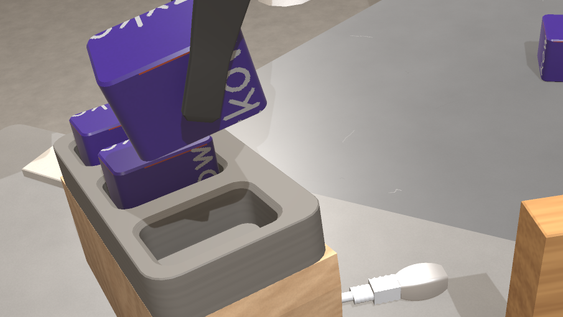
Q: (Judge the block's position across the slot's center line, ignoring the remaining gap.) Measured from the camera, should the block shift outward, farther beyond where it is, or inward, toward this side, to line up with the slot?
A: Outward
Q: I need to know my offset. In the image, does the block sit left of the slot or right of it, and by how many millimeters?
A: Right of it, 4.2 mm
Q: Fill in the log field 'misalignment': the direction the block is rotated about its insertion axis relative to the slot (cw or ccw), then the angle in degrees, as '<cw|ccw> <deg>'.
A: cw 13
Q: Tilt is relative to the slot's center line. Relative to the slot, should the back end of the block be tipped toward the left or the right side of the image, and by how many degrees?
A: Toward the right side, 10 degrees
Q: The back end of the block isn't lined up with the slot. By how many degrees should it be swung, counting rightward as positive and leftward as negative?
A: +10°
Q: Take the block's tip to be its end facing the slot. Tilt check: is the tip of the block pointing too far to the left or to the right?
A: right
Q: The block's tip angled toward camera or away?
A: away
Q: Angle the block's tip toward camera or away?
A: toward
